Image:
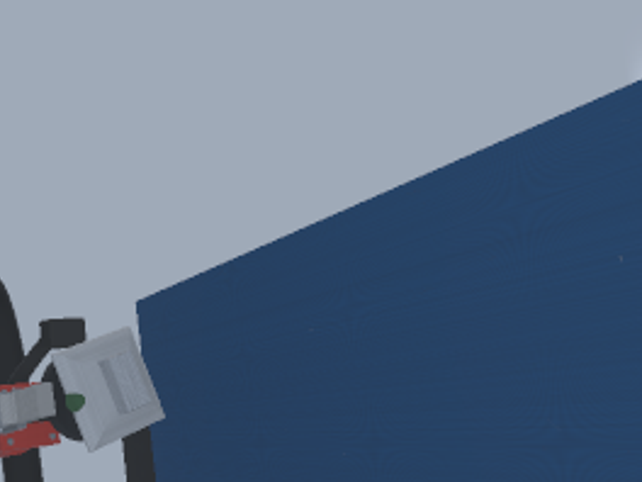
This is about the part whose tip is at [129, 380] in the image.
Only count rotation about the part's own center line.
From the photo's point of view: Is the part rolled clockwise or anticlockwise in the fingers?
anticlockwise

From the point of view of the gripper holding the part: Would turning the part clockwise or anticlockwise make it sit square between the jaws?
anticlockwise

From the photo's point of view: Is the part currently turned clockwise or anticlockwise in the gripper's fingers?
anticlockwise
